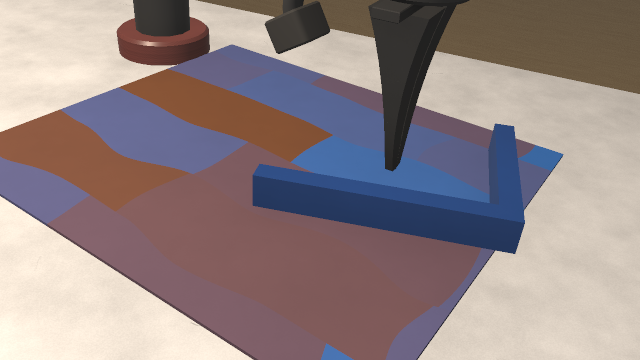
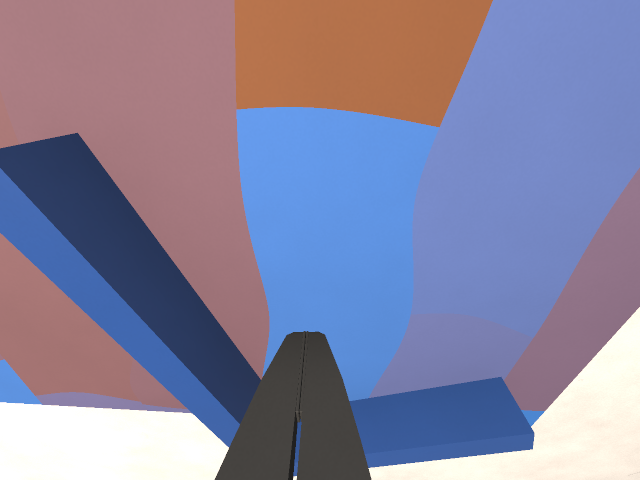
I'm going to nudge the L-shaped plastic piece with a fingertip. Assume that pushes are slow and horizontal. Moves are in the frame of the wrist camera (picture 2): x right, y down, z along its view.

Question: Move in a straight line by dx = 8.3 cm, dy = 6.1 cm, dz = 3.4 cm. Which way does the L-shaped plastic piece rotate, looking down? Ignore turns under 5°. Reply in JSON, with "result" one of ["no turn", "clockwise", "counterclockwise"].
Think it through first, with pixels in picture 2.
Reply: The push goes from (306, 336) to (483, 438).
In picture 2, it goes mostly right.
The center of mass is at (285, 388). Projected to the push's height, it's at (284, 392).
The push's line passes above the center of mass.
Pushing right, above the center of mass, turns it clockwise.
Answer: {"result": "clockwise"}

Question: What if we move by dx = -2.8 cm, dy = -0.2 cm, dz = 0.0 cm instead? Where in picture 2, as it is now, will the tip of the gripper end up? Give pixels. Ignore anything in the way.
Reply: (226, 330)

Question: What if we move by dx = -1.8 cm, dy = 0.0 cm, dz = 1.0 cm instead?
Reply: (261, 327)

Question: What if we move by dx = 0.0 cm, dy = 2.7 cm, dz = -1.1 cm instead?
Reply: (304, 434)

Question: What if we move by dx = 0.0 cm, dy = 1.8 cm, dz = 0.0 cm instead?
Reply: (305, 387)
